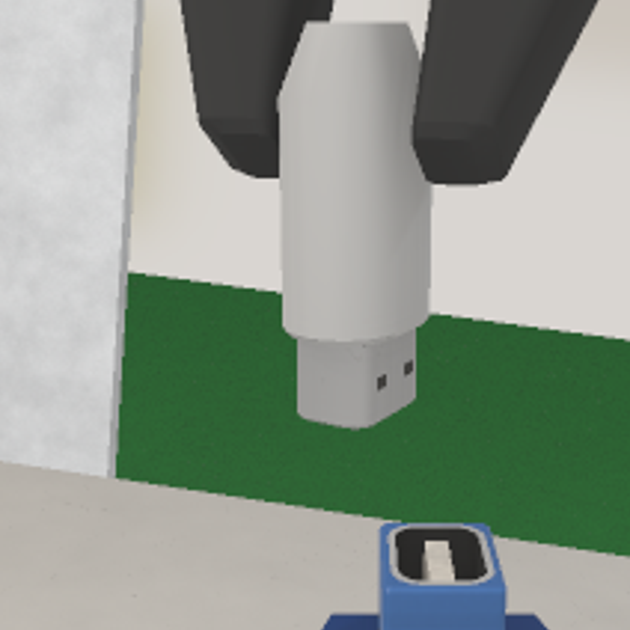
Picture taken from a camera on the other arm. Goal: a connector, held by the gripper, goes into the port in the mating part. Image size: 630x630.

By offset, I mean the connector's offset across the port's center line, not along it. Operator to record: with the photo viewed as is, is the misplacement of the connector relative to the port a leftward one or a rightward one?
Leftward
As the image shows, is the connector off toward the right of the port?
No
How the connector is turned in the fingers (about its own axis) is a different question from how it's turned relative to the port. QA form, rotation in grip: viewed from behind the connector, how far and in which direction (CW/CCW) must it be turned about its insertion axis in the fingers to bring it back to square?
15° CCW
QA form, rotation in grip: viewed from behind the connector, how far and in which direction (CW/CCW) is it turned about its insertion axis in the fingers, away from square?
15° CW
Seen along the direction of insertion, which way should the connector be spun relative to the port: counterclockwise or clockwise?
It should be spun counterclockwise.
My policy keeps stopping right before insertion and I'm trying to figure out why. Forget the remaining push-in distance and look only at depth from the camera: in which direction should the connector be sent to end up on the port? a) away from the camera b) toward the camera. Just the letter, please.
a
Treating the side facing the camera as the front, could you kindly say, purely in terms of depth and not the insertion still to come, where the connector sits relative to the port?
In front of it
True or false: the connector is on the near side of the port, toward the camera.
True
